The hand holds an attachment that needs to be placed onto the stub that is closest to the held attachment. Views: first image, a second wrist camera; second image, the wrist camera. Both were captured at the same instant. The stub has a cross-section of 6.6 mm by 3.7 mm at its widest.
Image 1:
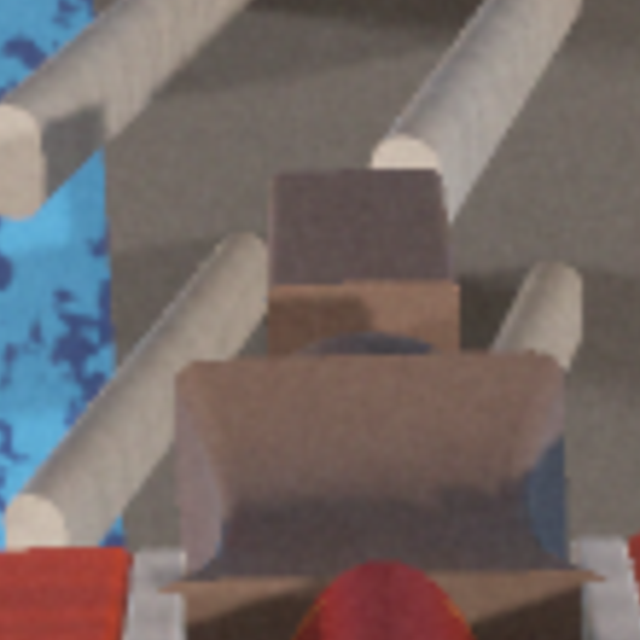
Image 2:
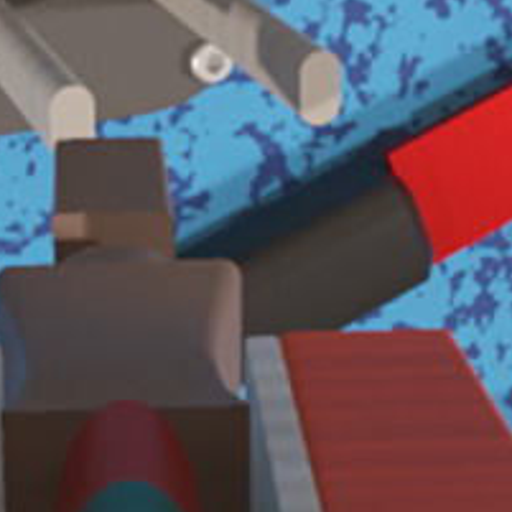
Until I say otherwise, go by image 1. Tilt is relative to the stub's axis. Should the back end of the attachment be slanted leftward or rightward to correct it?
It should be slanted leftward.
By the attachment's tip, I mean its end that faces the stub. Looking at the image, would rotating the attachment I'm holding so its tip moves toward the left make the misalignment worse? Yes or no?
Yes
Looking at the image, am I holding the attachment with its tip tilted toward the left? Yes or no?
Yes
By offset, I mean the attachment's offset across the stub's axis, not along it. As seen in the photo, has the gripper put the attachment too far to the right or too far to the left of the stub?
It has put it too far to the right.
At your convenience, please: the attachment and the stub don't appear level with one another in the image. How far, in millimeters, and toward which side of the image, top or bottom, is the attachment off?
Toward the top, 1.4 mm
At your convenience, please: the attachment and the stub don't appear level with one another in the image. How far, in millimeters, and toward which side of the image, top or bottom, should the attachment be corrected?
Toward the bottom, 1.4 mm
